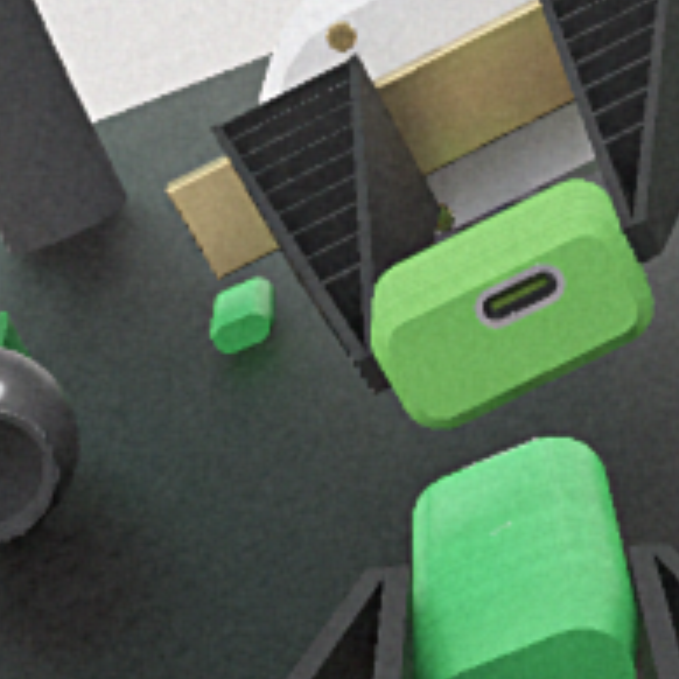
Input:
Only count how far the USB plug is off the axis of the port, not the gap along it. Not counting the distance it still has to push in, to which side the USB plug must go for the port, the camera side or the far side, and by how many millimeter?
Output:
To the far side, 7.9 mm.
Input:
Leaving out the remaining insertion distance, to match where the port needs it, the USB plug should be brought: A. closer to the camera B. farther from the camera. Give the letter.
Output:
B
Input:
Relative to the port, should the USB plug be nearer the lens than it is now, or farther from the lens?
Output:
Farther
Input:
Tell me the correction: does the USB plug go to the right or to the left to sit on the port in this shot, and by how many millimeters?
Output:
To the right, 3.1 millimeters
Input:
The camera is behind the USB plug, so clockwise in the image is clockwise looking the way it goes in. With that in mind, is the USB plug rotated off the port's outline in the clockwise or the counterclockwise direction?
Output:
It's rotated off in the clockwise direction.
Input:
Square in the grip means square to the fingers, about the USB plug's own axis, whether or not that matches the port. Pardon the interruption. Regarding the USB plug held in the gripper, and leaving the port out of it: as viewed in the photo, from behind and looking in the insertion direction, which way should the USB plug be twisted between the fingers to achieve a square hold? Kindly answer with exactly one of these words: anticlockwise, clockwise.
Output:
clockwise
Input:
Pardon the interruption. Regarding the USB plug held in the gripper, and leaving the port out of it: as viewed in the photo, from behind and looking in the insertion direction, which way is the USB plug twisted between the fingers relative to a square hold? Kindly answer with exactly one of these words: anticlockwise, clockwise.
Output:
anticlockwise
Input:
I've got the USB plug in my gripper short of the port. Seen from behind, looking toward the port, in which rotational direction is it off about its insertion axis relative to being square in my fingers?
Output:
Counter-clockwise
